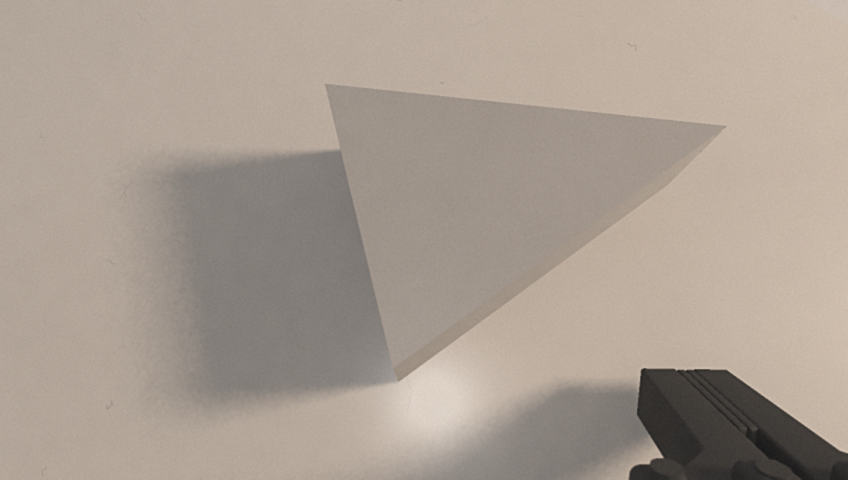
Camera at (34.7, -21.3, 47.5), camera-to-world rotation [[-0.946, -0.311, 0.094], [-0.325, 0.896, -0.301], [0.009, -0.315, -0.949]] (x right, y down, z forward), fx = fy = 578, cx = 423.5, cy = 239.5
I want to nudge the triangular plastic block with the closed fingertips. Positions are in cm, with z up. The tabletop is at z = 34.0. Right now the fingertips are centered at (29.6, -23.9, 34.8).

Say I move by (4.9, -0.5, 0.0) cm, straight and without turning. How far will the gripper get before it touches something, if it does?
About 3.4 cm
